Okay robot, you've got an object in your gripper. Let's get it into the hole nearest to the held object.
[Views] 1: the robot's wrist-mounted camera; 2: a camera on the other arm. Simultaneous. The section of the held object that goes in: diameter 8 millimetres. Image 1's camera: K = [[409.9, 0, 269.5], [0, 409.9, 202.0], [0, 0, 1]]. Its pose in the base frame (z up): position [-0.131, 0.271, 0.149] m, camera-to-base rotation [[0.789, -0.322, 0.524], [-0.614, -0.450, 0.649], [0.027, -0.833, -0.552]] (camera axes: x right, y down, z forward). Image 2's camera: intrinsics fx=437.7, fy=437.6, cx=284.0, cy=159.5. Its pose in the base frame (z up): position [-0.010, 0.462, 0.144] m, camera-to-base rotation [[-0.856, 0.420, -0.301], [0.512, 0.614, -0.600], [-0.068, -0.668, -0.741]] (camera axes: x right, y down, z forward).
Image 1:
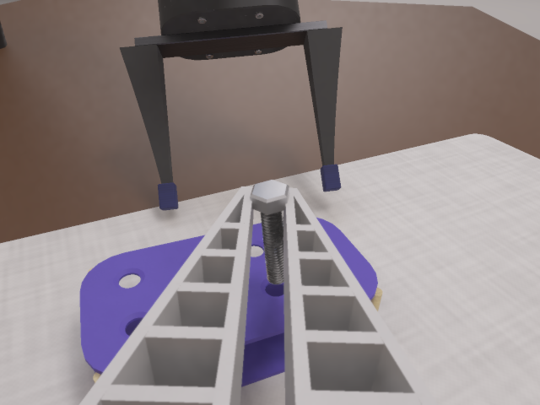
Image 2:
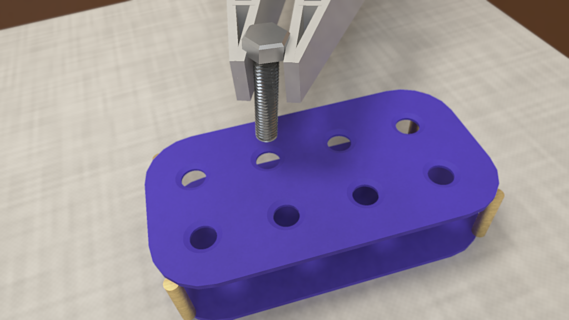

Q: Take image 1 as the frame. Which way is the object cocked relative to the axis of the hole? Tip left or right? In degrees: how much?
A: 6° right

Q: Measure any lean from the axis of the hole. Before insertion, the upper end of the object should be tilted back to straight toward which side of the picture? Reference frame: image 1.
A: Right

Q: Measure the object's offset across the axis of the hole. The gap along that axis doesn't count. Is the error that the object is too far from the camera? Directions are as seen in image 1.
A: No

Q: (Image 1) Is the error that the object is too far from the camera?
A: No
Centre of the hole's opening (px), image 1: (275, 286)
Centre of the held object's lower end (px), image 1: (277, 278)
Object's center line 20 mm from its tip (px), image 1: (273, 238)
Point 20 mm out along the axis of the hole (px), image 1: (277, 249)
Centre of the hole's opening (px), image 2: (267, 158)
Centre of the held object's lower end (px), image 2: (266, 134)
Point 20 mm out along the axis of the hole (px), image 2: (261, 117)
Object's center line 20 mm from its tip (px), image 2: (266, 91)
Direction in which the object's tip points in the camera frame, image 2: [-0.03, 0.66, 0.75]
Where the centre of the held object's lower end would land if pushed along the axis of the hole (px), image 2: (268, 151)
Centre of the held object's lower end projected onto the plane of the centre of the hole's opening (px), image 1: (276, 293)
